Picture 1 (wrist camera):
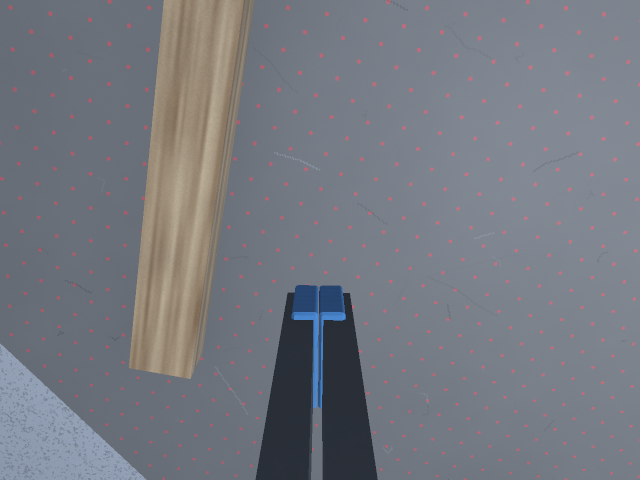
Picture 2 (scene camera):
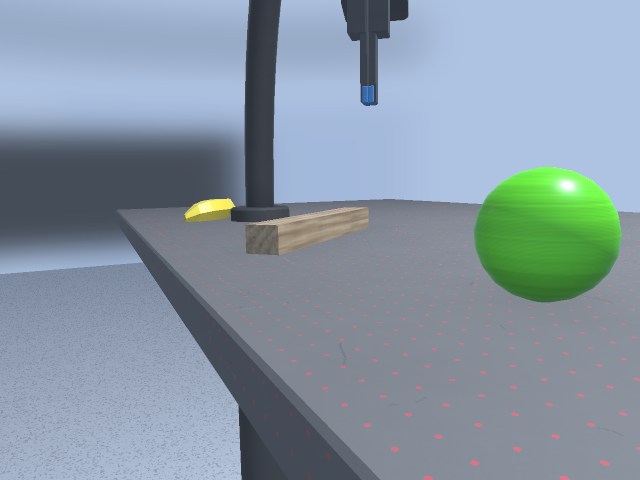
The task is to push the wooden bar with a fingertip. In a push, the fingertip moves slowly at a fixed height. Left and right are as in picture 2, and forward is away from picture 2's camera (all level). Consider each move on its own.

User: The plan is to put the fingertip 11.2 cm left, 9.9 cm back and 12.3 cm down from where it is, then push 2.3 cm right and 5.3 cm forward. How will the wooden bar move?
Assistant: It slides along with almost no turn.

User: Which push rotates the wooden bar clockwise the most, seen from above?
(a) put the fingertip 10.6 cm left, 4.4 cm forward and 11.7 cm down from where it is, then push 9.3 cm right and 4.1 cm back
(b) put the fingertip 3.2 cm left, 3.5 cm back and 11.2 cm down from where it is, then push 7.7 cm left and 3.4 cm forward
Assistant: (b)

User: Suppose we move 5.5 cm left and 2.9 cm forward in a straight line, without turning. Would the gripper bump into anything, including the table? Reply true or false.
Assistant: false

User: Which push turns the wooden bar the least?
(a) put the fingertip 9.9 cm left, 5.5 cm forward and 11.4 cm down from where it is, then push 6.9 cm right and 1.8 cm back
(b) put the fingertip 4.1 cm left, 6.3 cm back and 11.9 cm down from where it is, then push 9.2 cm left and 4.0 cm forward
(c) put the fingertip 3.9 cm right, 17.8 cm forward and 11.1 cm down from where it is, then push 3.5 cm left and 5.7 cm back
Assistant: (c)

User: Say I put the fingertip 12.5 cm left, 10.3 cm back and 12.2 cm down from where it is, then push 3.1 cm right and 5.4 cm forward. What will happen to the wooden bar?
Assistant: It slides along with almost no turn.

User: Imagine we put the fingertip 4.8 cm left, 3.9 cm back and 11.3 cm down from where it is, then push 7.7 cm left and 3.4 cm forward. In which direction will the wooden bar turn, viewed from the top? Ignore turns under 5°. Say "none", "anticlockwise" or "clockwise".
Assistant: clockwise

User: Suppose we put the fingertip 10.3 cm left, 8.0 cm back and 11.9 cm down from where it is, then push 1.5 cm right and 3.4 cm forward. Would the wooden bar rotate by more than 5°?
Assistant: No.

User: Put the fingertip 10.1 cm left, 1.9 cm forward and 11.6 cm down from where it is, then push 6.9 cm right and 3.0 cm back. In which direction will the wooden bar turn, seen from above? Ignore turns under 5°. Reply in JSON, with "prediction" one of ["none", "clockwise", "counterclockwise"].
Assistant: {"prediction": "counterclockwise"}

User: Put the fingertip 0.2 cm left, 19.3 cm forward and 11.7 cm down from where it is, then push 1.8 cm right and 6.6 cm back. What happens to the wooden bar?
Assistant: It slides, and turns clockwise by about 10° (seen from above).
